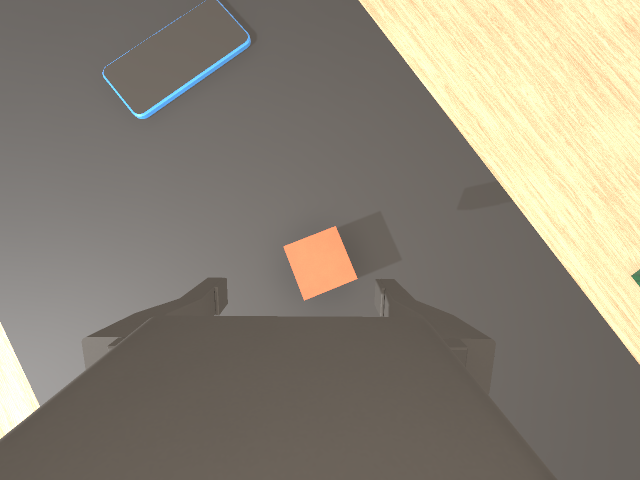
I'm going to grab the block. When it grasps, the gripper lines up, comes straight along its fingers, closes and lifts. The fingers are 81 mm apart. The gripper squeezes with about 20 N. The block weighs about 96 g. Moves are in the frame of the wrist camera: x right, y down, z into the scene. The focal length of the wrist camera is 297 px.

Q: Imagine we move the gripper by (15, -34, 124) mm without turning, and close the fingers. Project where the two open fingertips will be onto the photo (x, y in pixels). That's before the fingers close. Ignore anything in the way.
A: (283, 233) and (366, 234)

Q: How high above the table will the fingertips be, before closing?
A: 28 mm

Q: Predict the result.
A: It slips out as the fingers close.
